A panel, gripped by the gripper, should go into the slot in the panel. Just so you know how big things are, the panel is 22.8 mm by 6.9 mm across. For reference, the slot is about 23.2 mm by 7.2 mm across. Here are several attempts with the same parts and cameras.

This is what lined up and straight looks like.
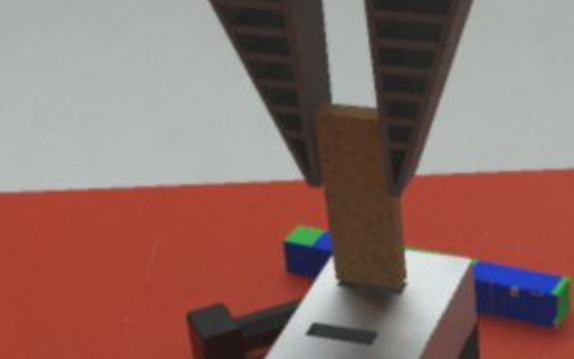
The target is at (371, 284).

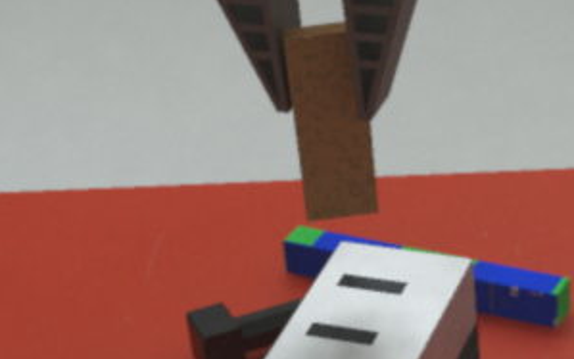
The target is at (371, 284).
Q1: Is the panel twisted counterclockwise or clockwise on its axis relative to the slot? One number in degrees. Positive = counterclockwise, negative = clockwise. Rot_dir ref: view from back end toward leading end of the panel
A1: 26

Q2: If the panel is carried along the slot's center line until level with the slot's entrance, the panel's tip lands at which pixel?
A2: (351, 289)

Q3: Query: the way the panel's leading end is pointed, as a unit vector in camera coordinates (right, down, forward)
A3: [0.09, 0.70, 0.71]

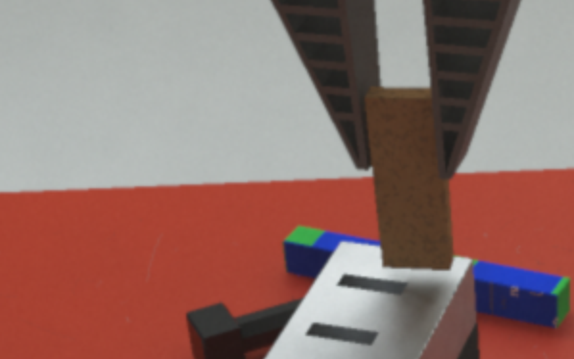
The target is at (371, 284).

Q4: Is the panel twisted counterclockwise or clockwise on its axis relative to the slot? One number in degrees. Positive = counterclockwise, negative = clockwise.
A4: 8

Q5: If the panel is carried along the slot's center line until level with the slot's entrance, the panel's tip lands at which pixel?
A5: (419, 275)

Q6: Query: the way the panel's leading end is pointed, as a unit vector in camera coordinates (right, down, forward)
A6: [0.10, 0.71, 0.69]

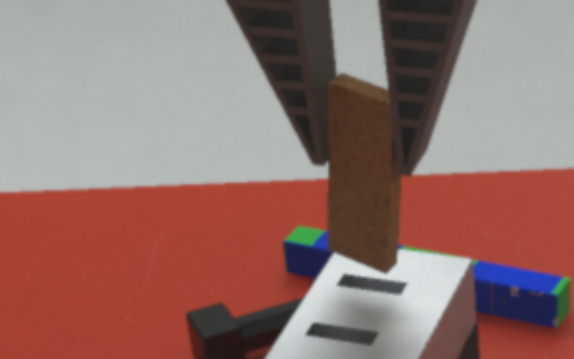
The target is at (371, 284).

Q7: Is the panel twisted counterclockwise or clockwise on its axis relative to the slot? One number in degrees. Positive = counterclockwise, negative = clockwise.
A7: -12

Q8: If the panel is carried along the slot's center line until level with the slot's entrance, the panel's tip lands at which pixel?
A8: (365, 286)

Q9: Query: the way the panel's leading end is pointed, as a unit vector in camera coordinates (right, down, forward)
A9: [-0.02, 0.67, 0.74]
